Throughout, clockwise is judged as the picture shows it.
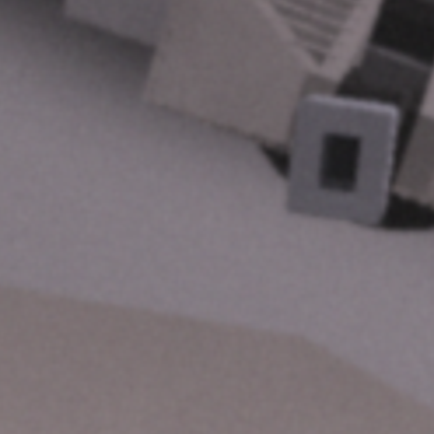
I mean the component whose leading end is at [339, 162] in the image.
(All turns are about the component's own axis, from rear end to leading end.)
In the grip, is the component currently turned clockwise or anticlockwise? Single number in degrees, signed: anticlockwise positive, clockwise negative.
+12
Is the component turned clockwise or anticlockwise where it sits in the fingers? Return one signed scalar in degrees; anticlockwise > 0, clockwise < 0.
+12
